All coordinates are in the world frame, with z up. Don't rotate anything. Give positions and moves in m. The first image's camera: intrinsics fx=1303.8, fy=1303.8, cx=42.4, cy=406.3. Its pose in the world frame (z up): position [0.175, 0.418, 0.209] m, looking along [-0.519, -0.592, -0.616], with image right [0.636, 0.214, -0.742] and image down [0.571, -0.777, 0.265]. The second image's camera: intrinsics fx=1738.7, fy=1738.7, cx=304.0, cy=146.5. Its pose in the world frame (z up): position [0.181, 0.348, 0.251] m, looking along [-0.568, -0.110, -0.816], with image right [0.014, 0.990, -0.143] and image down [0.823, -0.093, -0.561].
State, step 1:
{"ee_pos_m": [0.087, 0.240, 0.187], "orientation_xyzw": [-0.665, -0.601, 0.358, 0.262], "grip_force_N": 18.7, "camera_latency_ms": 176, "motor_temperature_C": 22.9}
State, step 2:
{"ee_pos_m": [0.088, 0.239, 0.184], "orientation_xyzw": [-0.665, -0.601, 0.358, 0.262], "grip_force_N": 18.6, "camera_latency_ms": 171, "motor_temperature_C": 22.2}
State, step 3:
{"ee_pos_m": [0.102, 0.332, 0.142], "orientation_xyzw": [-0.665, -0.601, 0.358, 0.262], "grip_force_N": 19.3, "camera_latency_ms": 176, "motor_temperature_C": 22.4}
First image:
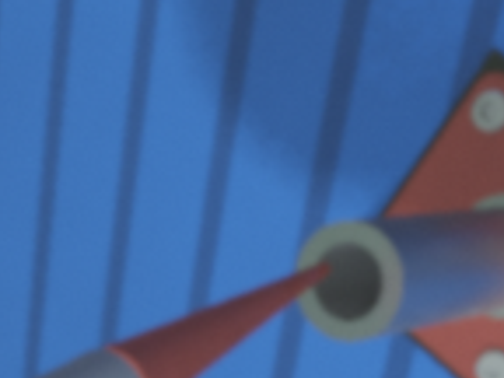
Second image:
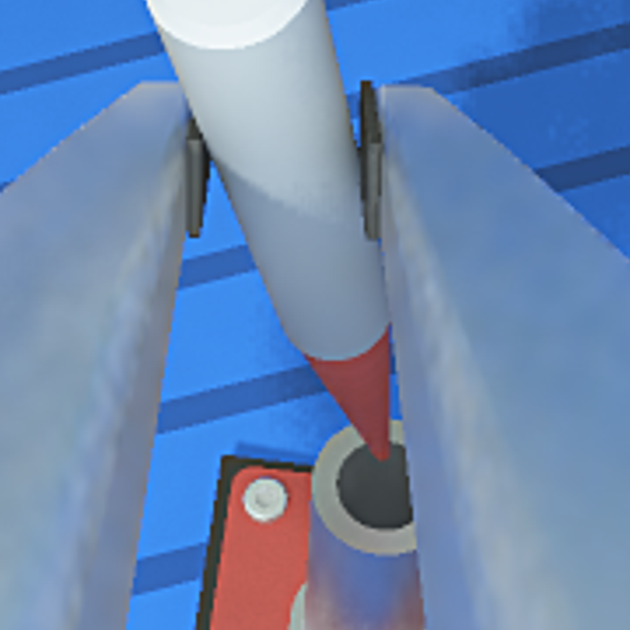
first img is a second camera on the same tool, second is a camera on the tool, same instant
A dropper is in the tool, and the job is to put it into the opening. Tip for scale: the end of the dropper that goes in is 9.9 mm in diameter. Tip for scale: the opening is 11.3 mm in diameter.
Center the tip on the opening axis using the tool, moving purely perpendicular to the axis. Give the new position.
[0.106, 0.332, 0.142]

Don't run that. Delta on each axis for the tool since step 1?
[0.015, 0.092, -0.045]

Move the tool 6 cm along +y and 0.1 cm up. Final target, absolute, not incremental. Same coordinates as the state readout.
[0.102, 0.392, 0.143]
